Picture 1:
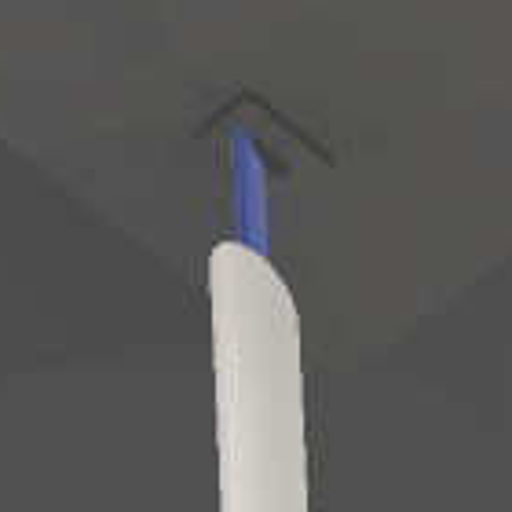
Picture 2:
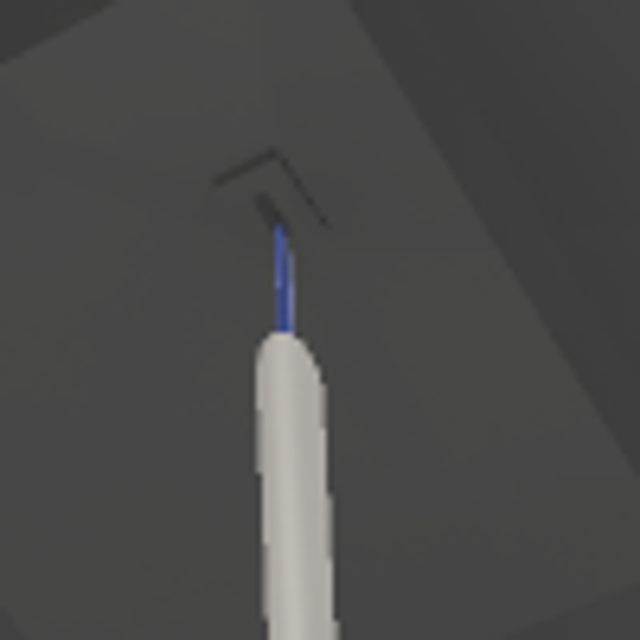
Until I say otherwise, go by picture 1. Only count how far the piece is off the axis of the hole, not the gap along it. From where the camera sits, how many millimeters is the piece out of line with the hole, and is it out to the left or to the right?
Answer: 1.0 mm, to the left
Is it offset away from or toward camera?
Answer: Toward
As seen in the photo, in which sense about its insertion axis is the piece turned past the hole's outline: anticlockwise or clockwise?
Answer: clockwise
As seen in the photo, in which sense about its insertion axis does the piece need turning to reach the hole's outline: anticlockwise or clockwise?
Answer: anticlockwise
